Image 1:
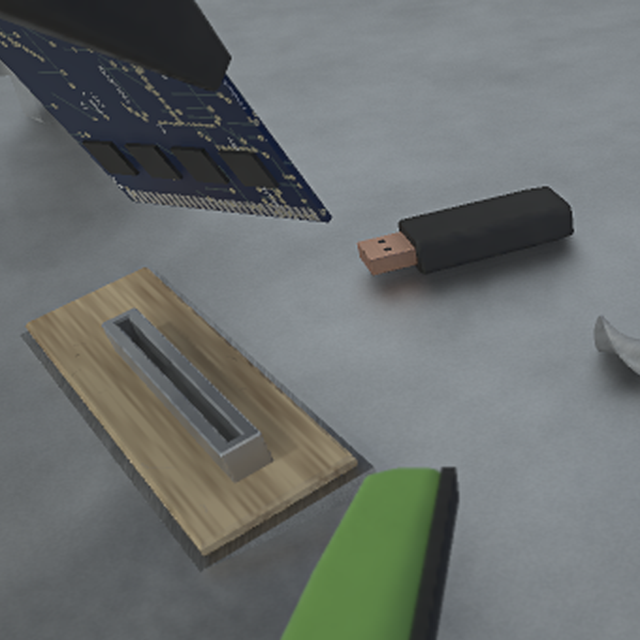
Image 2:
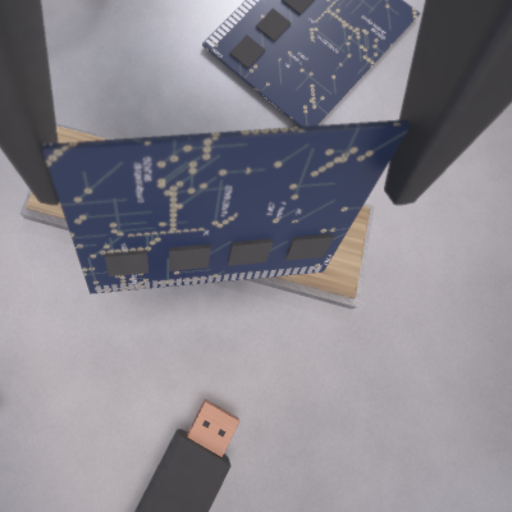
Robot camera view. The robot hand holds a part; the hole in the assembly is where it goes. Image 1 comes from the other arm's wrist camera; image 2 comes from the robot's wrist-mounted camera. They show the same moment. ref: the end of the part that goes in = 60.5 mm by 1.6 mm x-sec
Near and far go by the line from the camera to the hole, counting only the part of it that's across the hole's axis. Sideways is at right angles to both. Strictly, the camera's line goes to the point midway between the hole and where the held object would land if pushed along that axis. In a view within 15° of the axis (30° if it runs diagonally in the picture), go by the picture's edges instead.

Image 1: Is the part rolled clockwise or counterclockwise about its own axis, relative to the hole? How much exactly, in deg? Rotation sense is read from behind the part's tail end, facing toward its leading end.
22 degrees counterclockwise
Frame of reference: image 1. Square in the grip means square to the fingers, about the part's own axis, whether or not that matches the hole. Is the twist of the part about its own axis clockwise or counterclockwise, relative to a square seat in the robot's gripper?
counterclockwise
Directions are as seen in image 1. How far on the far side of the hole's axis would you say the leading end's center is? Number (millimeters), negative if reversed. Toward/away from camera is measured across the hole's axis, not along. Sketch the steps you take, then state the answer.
Image 1: leading end at (226, 209), hole at (172, 372)
Image 2: leading end at (208, 280), hole at (167, 190)
Let g be the gap along the axis, d the offset away from image 1's camera, and s the offset to the right in image 1
s ≈ 23.8 mm
In image 1 it looks 26.5 mm out along the axis: 0.87 g + 0.49 d - 0.03 s = 26.5
In image 2 it looks 9.9 mm across the axis (right is positive): 0.88 d - 0.48 s = 9.9
Solving: g = 17.6 mm, d = 24.2 mm
Answer: 24.2
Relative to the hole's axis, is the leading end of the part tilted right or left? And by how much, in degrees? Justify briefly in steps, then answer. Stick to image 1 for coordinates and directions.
Leading end at (226, 209)
30 mm back along its center line: (132, 97)
If it were straight, that would be at (167, 71)
The difference has a component of 42.7 px left
At about 5.35 px/mm, that's 42.7 / 5.35 = 8.0 mm
Its tail end leans asin(8.0 / 30) = 15° that way, so its leading end points right
Answer: 15 degrees right
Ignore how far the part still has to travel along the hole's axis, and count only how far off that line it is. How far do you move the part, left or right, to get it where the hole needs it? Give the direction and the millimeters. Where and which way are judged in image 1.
23.8 mm left
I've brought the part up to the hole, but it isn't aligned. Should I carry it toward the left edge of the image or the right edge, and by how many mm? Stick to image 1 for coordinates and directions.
The left edge, 23.8 mm
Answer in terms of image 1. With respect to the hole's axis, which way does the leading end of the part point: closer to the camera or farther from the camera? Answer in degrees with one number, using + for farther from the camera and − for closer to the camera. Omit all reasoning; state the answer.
8
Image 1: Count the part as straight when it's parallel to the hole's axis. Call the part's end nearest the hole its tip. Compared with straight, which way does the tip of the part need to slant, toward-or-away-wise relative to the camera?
Toward the camera
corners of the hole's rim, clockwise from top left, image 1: (115, 322), (127, 316), (241, 433), (227, 441)
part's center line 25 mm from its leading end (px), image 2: (217, 224)
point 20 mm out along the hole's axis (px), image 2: (166, 161)
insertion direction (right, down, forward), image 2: [-0.01, 0.28, 0.96]
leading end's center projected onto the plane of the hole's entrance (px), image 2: (203, 292)
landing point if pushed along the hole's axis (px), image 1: (257, 279)
